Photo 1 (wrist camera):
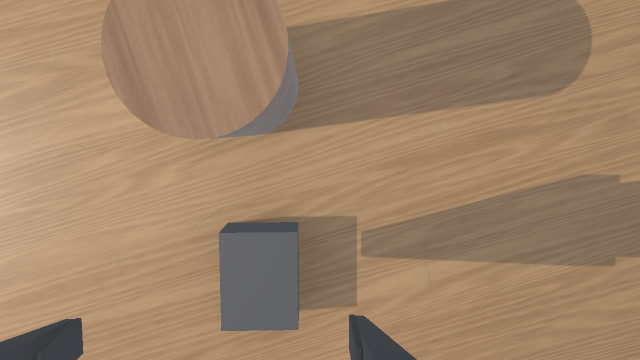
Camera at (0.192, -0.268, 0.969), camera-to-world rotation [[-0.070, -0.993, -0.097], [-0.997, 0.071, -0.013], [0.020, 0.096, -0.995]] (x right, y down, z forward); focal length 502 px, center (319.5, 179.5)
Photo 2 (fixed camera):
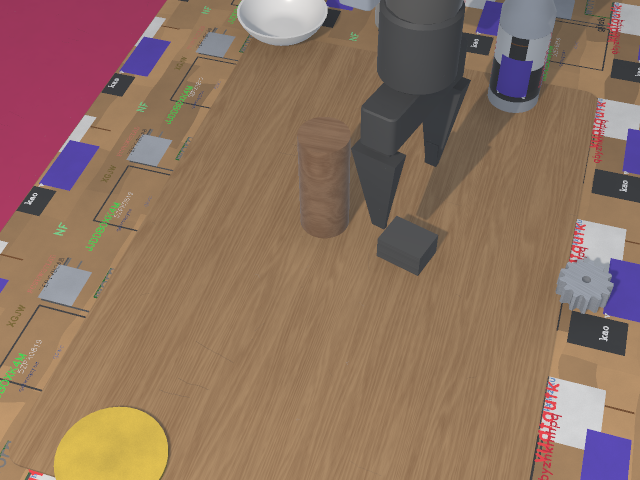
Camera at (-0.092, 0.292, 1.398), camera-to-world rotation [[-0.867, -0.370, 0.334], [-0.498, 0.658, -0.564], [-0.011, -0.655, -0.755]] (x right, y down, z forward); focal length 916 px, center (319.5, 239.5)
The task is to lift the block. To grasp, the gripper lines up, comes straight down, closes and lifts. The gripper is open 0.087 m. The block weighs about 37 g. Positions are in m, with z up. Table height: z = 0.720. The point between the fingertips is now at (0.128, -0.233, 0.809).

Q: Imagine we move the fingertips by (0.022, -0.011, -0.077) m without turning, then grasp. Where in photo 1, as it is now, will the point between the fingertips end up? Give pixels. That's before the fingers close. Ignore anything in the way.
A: (264, 222)

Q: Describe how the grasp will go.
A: It's held firmly, and lifts cleanly.

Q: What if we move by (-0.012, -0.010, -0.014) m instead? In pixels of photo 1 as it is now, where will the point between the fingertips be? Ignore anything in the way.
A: (254, 347)

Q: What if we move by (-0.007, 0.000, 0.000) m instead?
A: (218, 354)

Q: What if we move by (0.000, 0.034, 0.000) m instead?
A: (113, 341)

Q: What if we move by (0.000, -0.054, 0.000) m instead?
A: (381, 321)

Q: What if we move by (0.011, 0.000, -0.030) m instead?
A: (228, 274)

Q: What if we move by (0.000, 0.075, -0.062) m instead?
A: (74, 290)
